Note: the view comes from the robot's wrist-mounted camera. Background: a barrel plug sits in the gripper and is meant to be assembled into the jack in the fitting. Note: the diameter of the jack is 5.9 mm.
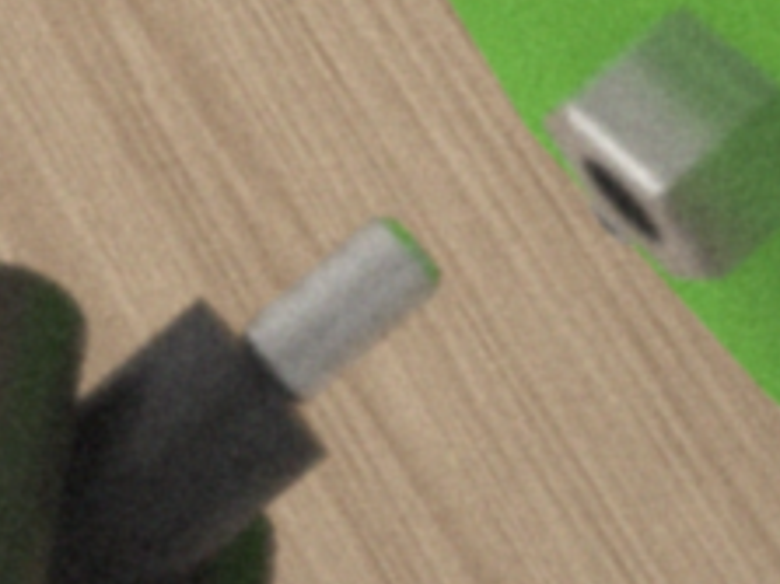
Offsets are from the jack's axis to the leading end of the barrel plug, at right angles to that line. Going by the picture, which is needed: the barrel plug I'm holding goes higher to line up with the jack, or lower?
lower
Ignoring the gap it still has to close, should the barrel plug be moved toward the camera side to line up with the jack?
Yes
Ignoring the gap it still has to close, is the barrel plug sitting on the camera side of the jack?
No
